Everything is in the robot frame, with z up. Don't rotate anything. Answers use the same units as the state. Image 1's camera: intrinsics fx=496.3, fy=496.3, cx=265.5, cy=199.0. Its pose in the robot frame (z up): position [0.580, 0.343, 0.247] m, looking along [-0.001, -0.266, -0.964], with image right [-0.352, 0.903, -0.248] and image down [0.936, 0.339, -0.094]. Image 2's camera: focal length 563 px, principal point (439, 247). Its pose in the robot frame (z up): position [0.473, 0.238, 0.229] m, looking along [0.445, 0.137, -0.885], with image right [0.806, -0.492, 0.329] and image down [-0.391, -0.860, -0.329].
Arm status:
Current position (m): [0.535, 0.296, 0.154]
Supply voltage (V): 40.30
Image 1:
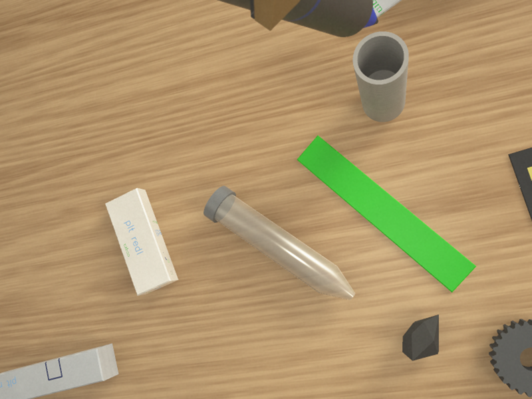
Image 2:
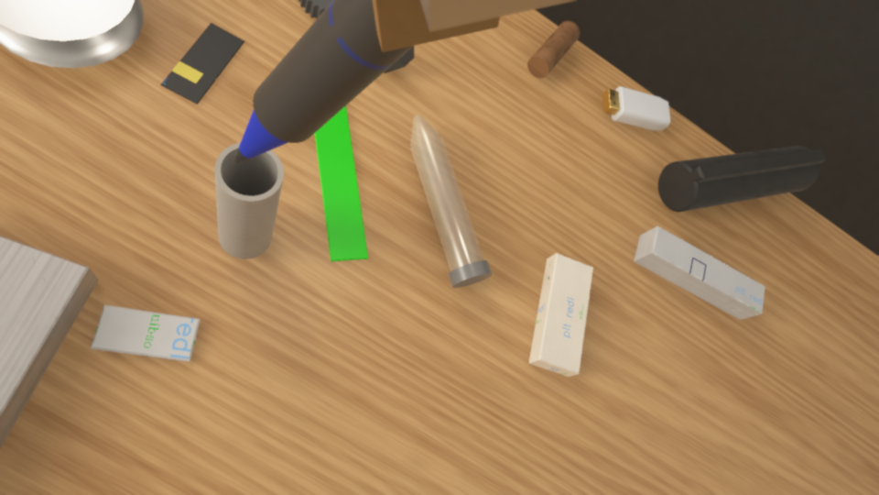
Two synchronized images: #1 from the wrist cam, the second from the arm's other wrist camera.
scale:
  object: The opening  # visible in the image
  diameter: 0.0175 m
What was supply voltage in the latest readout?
40.30 V
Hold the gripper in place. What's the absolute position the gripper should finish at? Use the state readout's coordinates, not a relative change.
[0.535, 0.296, 0.154]
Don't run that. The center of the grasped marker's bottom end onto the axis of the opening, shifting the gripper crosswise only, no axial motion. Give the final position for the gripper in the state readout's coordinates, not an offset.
[0.541, 0.299, 0.154]
